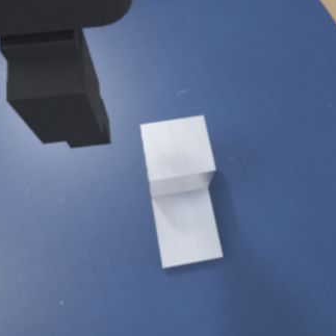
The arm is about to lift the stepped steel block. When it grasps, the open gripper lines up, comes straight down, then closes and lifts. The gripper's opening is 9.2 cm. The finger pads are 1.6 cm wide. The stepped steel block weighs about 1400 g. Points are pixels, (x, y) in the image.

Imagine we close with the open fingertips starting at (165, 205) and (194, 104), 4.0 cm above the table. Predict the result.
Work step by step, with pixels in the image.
Way in: clear.
The fingers overlap it by 2.3 cm from their tips.
Width at the pads: 5.7 cm
Once gripped, the pads press on it about 25° from head-on.
Weight: about 1400 g
Center of mass: (177, 172), 1.1 cm horizontally from the middle of where it's gripped
That's more twist than the pads can resist.
Answer: It swings in the fingers, since they grip too far from its center of mass.
